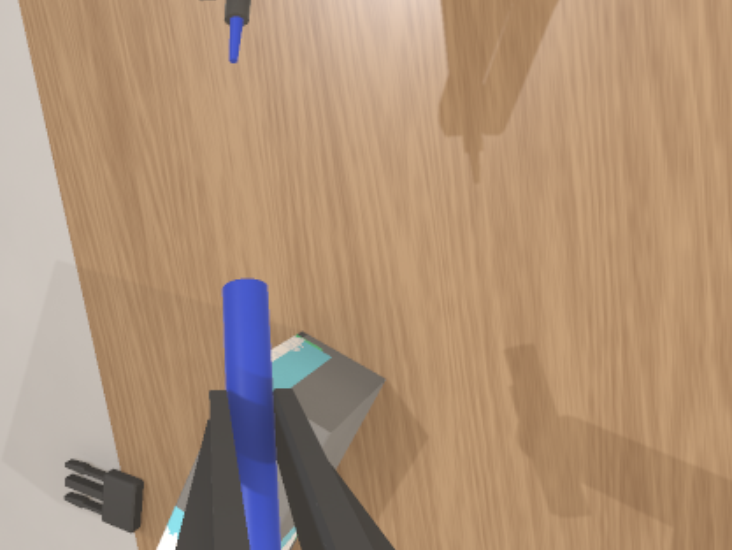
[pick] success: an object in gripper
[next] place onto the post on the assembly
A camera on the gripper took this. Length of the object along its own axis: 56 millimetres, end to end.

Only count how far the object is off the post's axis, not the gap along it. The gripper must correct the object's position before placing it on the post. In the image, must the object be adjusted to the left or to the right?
To the left

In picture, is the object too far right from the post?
Yes

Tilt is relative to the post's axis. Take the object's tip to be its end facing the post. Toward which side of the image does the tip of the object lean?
Left

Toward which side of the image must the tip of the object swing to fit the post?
Right

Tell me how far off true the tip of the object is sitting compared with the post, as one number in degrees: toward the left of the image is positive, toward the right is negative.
6°

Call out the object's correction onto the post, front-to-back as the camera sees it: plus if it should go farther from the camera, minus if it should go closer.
+3.3 mm

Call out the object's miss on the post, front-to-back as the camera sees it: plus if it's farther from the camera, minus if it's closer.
-3.3 mm

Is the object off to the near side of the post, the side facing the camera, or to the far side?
near

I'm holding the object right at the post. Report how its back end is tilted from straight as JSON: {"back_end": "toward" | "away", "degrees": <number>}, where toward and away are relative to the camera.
{"back_end": "toward", "degrees": 11}

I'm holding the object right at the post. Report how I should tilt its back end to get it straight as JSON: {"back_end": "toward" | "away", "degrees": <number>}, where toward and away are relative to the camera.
{"back_end": "away", "degrees": 11}
